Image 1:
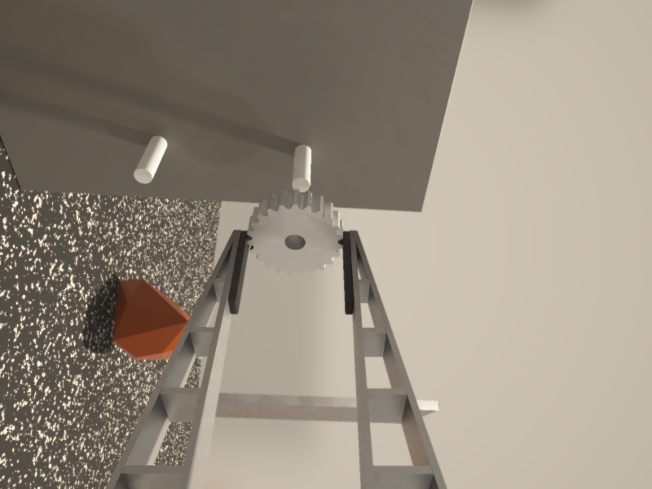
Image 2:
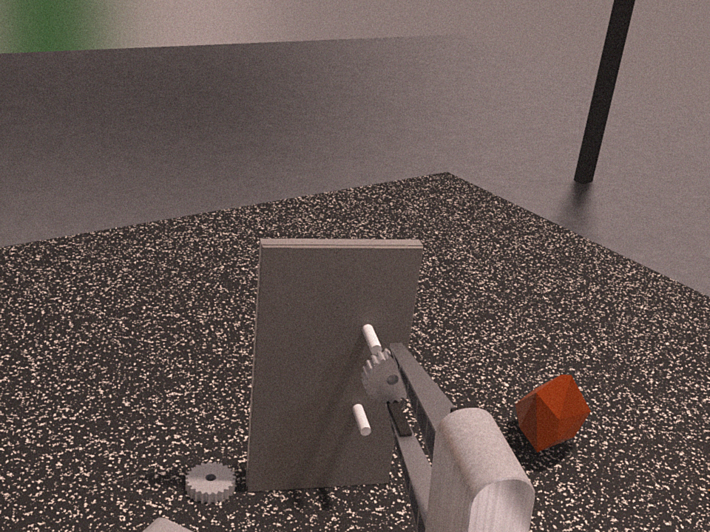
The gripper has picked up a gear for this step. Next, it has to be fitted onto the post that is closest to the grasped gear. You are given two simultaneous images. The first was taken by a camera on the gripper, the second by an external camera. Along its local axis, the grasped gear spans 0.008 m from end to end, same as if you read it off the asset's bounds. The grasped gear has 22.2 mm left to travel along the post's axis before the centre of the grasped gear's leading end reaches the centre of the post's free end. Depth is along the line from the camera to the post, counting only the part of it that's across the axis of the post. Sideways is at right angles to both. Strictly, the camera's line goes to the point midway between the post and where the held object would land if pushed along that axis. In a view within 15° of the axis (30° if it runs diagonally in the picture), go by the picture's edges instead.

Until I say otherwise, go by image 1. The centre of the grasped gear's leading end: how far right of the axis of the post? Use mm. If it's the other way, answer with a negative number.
-0.7
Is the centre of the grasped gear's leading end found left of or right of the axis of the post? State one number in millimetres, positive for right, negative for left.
-0.7
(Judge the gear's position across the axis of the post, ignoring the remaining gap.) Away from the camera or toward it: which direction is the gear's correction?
Toward the camera.
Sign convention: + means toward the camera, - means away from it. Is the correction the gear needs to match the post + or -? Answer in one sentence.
The correction is +.
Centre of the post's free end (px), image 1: (301, 185)
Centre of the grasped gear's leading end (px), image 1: (296, 226)
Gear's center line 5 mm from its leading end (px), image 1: (295, 236)
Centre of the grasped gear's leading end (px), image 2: (388, 371)
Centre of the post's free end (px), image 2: (376, 349)
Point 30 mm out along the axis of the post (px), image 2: (388, 378)
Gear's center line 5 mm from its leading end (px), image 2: (391, 376)
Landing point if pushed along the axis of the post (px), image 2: (379, 350)
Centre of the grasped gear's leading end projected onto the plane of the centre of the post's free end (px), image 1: (298, 189)
